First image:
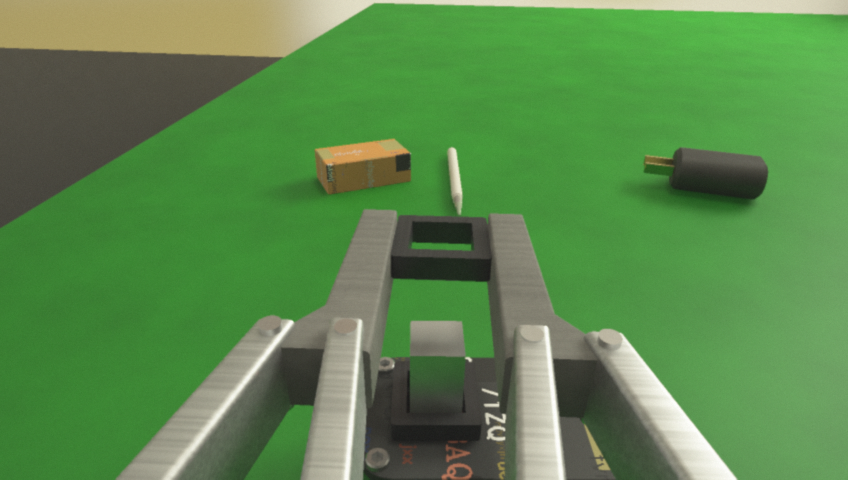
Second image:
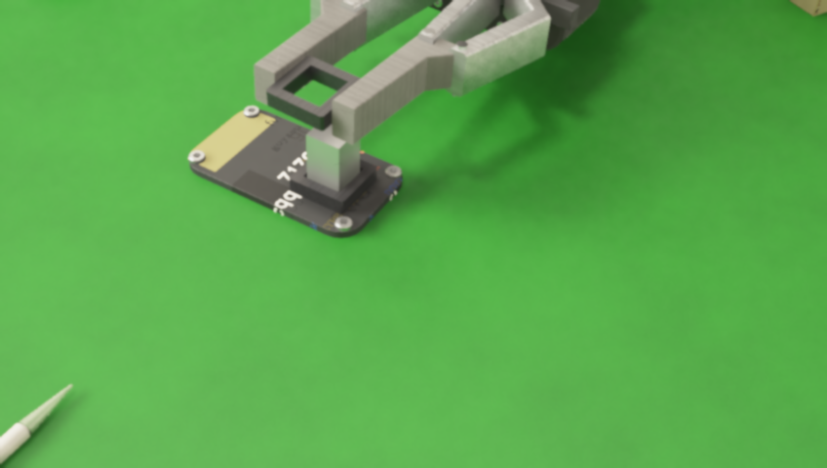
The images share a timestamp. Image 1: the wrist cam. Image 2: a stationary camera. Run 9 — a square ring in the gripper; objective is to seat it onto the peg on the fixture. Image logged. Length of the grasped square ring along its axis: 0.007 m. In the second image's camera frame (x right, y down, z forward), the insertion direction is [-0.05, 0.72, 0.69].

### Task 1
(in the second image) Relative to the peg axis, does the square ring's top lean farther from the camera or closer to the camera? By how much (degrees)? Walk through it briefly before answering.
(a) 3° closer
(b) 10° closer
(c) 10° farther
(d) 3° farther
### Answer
Leading end at [316, 100]
10 mm back along its center line: [314, 79]
If it were straight, that would be at [315, 78]
The difference has a component of 0.8 px closer to the camera
At about 1.6 px/mm, that's 0.8 / 1.6 = 0.5 mm
Its top leans asin(0.5 / 10) = 3° that way, so its leading end points farther from the camera
Answer: a
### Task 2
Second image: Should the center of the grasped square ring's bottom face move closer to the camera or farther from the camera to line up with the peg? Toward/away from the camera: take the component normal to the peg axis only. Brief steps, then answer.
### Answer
The second image: leading end at [316, 100], peg at [333, 131]
The first image: leading end at [441, 257], peg at [437, 337]
Let g be the gap along the axis, d the offset away from the second image's camera, and s the offset to the right in the second image
s ≈ -6.5 mm
In the second image it looks 11.6 mm out along the axis: 0.79 g + 0.62 d + 0.01 s = 11.6
In the first image it looks 22.6 mm out along the axis: 0.76 g - 0.51 d - 0.39 s = 22.6
Solving: g = 21.0 mm, d = -8.0 mm
Answer: Farther
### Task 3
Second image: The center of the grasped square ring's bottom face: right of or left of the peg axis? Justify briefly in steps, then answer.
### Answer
Leading end at [316, 100], peg at [333, 131]
Gap along the axis ≈ 21.0 mm
Pushed straight on, it lands at [316, 144]
Its miss has a component of 16.7 px left
Scale that way ≈ 2.58 px/mm
Offset = 16.7 / 2.58 = 6.5 mm
Answer: Left
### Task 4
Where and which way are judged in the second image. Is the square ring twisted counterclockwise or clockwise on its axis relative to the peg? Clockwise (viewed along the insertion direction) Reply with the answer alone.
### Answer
Clockwise
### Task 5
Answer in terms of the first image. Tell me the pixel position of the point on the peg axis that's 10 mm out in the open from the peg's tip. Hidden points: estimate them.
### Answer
[437, 310]
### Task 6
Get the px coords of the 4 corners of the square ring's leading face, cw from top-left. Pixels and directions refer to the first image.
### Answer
[398, 235], [484, 238], [490, 282], [390, 279]
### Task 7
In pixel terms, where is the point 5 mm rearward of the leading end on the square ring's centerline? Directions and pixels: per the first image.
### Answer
[441, 241]
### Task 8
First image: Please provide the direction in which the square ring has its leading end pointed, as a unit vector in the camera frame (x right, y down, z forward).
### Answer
[-0.01, 0.89, 0.45]
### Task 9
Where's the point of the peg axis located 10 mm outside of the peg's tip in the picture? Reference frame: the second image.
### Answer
[333, 111]
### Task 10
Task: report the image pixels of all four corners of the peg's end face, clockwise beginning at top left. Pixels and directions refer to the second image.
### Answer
[305, 134], [328, 115], [360, 128], [338, 148]
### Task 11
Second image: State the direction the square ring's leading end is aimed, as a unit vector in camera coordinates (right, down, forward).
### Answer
[-0.02, 0.69, 0.72]
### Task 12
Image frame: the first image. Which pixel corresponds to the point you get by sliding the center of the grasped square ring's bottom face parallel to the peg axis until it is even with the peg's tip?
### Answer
[439, 316]
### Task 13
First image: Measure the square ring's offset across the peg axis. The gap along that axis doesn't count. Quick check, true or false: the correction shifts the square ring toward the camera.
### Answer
True
